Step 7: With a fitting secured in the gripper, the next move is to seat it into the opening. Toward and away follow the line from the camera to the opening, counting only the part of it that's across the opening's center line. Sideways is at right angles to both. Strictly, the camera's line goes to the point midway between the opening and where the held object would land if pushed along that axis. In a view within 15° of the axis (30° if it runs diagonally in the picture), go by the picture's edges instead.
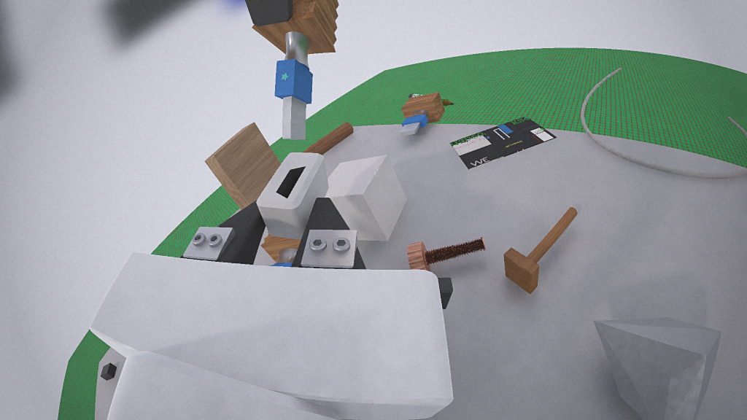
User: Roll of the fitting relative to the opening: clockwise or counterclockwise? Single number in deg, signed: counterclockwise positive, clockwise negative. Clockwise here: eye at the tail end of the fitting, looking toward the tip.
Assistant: +5

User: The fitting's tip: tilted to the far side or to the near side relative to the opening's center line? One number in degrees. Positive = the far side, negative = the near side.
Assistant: -29

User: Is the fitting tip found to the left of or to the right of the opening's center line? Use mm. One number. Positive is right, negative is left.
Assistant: +5.8

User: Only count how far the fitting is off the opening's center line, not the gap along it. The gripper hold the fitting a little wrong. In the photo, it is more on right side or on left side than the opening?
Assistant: Right side

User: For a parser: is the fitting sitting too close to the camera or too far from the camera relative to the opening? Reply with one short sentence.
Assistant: It is too far from the camera.

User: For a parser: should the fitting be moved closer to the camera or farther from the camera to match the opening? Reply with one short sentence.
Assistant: It should be moved closer to the camera.

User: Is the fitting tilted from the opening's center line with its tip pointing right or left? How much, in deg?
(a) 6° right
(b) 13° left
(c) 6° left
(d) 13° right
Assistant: b

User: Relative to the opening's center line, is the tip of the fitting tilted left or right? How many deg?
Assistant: 13° left

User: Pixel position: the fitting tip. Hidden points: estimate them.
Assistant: (293,139)

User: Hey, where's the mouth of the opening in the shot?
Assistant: (290,180)

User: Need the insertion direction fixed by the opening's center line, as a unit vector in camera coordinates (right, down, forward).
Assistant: [0.02, 0.71, 0.70]

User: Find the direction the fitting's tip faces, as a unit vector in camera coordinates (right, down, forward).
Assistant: [-0.03, 0.97, 0.23]

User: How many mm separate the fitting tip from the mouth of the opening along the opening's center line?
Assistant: 13.9 mm

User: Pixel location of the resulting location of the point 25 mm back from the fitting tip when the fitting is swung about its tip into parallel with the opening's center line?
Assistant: (283,86)

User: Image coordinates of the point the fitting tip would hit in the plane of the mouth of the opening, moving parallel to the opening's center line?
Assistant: (299,164)

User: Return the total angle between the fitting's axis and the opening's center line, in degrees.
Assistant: 31
